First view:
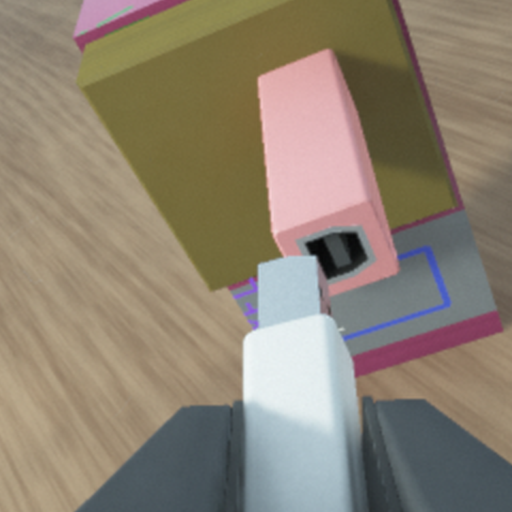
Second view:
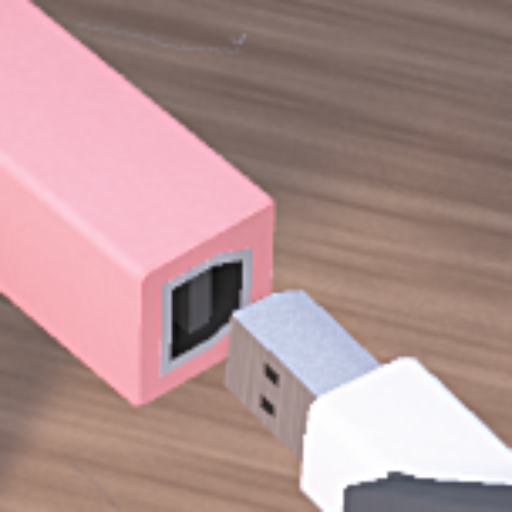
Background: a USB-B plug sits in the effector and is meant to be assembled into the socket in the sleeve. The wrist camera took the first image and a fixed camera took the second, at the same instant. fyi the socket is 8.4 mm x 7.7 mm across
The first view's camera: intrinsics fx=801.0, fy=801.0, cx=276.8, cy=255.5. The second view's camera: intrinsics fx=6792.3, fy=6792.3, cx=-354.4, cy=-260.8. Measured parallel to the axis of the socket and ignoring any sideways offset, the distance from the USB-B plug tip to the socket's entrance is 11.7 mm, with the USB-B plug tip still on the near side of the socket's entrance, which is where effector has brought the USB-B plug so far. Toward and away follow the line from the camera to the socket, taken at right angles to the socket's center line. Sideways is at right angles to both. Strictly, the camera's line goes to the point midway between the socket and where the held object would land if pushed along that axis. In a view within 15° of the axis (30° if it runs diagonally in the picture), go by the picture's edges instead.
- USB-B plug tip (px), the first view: (295, 276)
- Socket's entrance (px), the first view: (338, 254)
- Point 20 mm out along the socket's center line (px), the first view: (357, 354)
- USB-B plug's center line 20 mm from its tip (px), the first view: (302, 403)
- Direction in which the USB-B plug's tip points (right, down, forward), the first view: [-0.02, -0.69, 0.73]
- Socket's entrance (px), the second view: (206, 305)
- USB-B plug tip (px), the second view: (262, 330)
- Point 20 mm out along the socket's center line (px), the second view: (368, 440)
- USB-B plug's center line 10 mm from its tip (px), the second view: (339, 405)
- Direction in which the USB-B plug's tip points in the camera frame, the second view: [-0.55, -0.54, 0.64]
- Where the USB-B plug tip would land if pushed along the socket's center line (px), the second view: (167, 251)
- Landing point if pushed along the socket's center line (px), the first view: (288, 221)
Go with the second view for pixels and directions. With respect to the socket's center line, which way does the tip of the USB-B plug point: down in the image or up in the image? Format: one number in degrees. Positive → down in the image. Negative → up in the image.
-4
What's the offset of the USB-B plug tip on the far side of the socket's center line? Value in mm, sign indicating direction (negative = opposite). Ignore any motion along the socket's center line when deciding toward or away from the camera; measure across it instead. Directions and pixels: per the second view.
-9.7
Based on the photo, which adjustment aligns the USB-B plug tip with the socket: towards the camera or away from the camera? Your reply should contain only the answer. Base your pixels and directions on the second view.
Away
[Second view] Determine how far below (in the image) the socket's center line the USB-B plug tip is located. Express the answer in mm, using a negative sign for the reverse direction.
-1.3
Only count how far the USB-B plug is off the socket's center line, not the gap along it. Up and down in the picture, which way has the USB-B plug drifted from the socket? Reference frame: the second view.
Up
